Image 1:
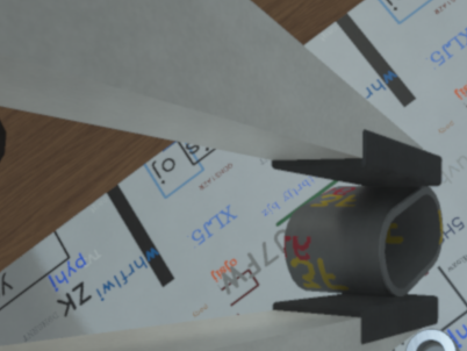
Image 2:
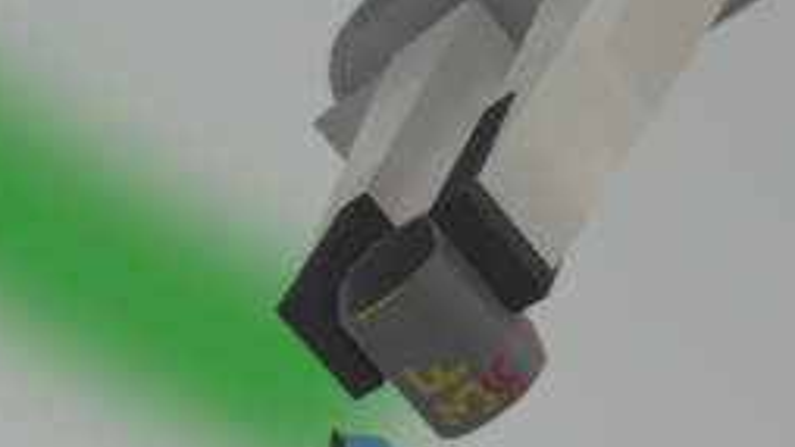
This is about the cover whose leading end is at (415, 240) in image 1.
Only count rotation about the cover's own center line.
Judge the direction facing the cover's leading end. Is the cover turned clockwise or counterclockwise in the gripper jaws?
counterclockwise
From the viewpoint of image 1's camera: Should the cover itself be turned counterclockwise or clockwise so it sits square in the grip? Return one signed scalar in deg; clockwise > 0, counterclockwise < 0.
+23
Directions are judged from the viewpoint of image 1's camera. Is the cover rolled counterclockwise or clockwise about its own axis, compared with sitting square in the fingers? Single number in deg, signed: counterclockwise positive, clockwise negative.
+23
